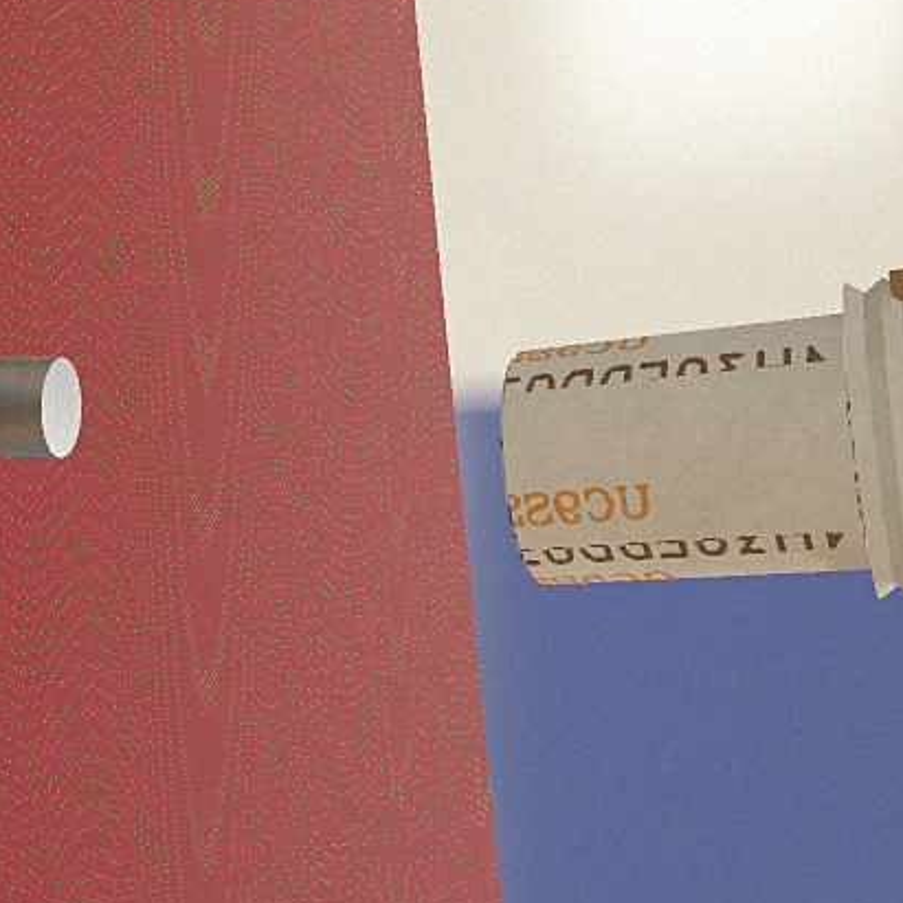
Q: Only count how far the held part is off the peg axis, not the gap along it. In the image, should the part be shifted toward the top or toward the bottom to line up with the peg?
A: Toward the top
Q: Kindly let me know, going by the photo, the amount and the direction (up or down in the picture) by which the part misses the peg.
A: Down, 4.2 mm
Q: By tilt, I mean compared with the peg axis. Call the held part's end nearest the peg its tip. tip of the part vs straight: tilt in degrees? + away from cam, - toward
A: +5°
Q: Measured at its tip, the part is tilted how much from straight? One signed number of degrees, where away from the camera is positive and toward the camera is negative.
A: +5°
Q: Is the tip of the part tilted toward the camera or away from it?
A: away
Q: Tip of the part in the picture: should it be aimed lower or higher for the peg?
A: higher
